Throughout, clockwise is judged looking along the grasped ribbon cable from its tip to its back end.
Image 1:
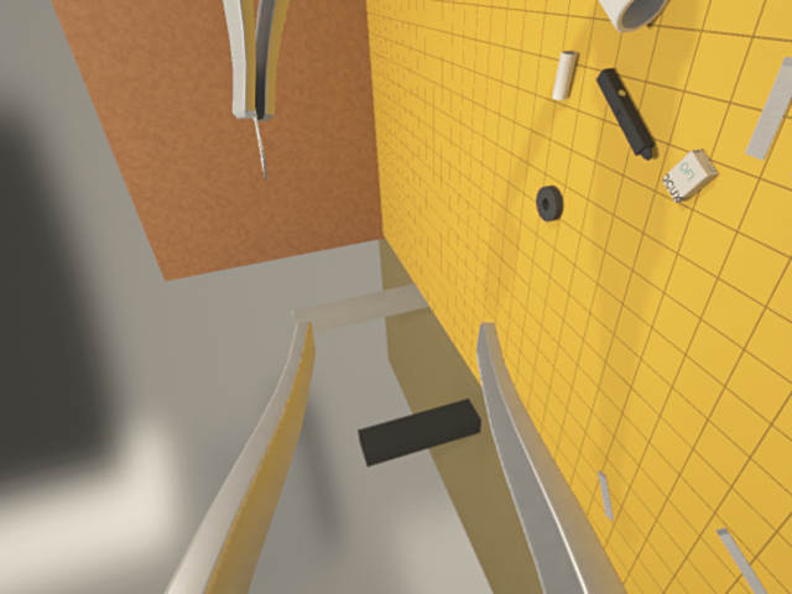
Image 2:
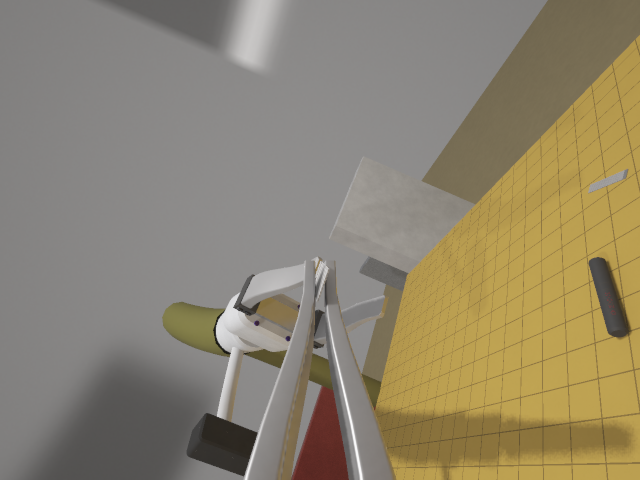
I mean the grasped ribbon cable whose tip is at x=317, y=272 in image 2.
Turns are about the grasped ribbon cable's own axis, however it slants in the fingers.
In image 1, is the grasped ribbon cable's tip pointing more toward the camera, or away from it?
toward
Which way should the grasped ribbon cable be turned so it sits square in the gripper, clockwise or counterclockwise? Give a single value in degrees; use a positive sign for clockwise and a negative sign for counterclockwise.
20
